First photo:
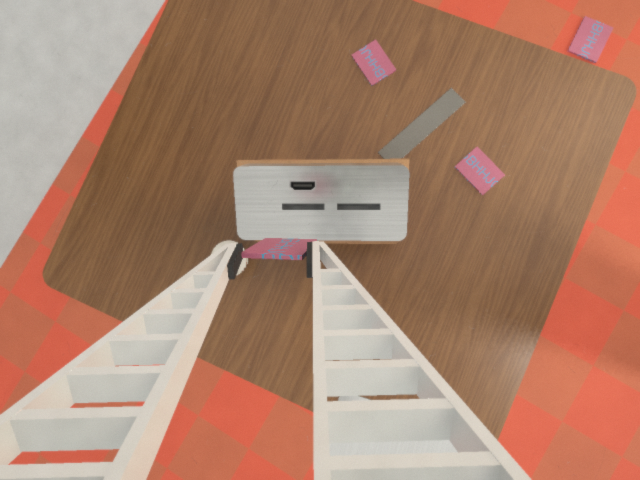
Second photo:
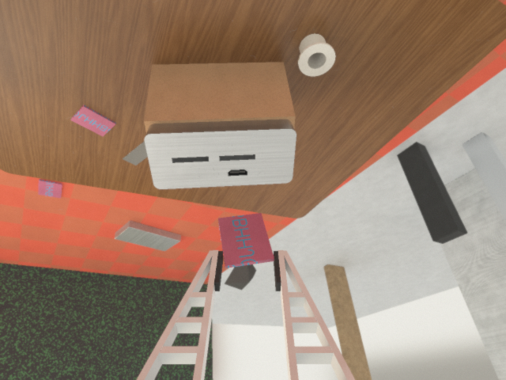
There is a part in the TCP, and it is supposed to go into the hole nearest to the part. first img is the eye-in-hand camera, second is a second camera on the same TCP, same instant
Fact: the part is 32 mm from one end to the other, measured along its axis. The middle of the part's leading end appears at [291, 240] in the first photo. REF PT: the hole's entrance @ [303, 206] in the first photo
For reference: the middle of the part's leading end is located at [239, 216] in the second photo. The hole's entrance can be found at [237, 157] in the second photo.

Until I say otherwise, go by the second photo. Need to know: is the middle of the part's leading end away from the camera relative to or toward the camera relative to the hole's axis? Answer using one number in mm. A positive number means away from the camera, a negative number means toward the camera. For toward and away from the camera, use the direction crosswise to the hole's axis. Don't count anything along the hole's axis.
-2.3
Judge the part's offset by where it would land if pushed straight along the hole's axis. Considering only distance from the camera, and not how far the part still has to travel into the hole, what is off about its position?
It is too close to the camera
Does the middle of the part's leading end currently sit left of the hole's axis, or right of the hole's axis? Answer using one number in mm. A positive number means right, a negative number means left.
-1.9
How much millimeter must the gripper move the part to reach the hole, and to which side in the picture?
1.9 mm to the right
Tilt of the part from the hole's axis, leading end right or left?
left
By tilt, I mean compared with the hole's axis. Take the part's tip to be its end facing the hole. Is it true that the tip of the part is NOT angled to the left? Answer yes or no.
no
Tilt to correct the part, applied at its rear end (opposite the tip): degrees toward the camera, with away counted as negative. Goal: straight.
5.4°
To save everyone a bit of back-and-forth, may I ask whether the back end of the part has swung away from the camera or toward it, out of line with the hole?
Away
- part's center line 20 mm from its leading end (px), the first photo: [279, 249]
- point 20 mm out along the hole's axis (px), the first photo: [299, 213]
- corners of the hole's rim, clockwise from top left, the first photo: [282, 203], [324, 203], [324, 210], [282, 210]
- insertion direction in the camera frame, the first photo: [0.07, -0.27, 0.96]
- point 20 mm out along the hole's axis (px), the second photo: [238, 172]
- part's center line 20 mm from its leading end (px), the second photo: [245, 244]
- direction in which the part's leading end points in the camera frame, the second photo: [-0.18, -0.65, 0.74]
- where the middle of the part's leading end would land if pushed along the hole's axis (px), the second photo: [234, 155]
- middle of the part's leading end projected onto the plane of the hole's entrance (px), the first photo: [306, 210]
